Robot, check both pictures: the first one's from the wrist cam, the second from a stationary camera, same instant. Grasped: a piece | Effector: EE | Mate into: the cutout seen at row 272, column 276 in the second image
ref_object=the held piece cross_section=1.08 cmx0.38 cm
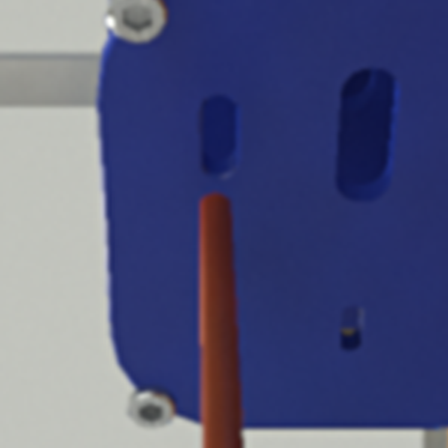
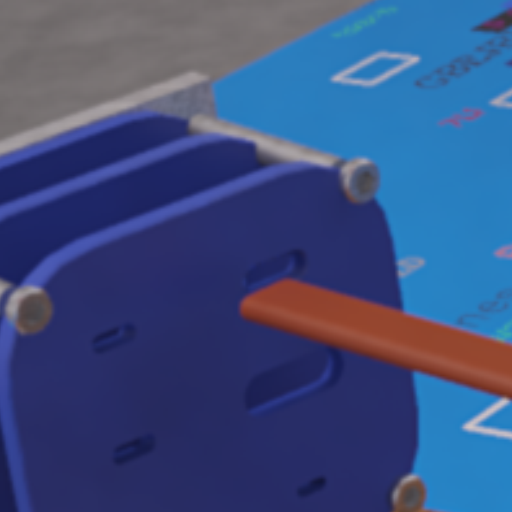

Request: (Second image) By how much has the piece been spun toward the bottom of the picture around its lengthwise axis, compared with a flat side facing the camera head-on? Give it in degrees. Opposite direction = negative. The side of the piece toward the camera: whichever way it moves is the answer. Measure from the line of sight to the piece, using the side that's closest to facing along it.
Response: 33

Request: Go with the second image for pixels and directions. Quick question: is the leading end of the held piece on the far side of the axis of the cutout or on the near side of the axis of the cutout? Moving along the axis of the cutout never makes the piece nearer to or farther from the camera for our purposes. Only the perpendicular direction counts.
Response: Near side

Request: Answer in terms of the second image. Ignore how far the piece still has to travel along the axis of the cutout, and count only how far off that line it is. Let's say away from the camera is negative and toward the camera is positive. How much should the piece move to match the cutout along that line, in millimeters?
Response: -6.8 mm

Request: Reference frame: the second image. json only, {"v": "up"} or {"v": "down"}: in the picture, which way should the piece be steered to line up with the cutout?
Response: {"v": "up"}

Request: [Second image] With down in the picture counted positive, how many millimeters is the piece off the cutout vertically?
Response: 4.2 mm

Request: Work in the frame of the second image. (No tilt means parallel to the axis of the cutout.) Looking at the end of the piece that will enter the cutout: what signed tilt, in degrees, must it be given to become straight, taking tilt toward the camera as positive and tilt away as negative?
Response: -5°

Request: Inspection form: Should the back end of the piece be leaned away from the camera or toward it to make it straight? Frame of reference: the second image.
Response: The back end should be leaned 5° toward the camera.

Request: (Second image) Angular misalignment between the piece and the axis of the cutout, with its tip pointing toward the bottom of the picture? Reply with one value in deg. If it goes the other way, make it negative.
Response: 3

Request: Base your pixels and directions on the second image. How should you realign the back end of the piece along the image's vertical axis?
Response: Tilt it down
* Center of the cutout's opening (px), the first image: (219, 137)
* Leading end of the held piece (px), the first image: (215, 233)
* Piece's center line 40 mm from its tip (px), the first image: (222, 434)
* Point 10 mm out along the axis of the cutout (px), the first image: (220, 181)
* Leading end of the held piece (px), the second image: (268, 299)
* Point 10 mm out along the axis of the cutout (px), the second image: (315, 287)
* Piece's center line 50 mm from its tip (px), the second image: (502, 369)
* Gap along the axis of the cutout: 8.9 mm
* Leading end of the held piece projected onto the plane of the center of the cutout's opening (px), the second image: (233, 286)
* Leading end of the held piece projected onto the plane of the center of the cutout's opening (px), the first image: (215, 192)
